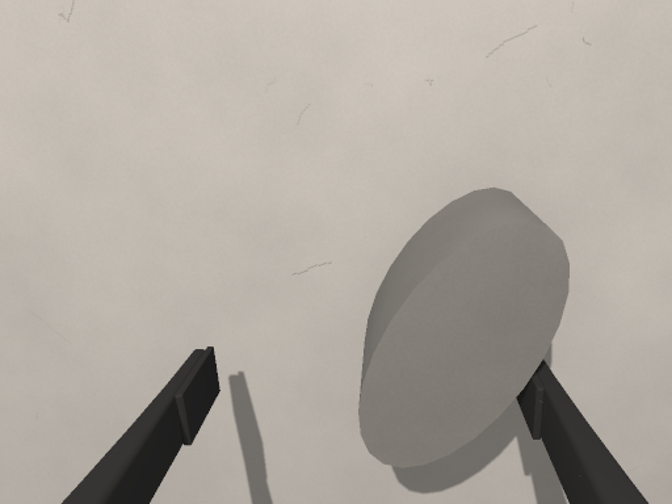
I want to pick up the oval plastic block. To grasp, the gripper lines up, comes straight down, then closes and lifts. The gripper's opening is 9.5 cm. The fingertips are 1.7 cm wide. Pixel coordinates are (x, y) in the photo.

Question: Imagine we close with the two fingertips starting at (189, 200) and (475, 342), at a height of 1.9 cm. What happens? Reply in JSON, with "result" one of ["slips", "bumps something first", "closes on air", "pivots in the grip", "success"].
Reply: {"result": "bumps something first"}
